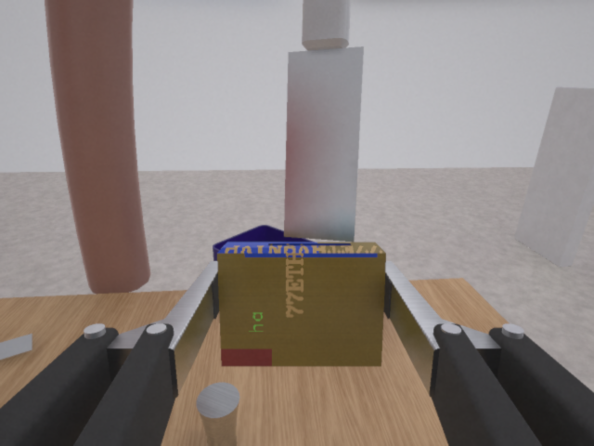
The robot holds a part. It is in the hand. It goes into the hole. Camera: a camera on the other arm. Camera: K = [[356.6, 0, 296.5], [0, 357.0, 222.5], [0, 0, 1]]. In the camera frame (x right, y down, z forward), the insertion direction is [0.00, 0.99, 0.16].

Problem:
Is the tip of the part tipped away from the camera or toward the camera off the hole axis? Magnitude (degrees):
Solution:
Toward, 2°
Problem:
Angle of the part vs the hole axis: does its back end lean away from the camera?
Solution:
Yes
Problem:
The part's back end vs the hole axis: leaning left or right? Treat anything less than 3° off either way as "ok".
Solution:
ok
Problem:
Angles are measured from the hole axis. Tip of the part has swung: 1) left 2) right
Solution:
1
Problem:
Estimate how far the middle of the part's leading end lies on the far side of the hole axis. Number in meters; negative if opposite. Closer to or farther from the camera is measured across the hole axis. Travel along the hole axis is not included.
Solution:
+0.005
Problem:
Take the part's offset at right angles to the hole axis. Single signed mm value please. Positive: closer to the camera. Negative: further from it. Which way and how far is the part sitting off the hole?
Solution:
-5
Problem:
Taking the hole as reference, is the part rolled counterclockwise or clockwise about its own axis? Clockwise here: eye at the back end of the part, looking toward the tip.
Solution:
Clockwise
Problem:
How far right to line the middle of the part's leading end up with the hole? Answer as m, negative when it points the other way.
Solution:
-0.003
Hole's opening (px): (309, 244)
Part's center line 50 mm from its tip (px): (323, 105)
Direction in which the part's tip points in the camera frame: [-0.03, 0.99, 0.12]
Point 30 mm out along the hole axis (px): (310, 162)
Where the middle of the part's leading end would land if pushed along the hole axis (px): (318, 241)
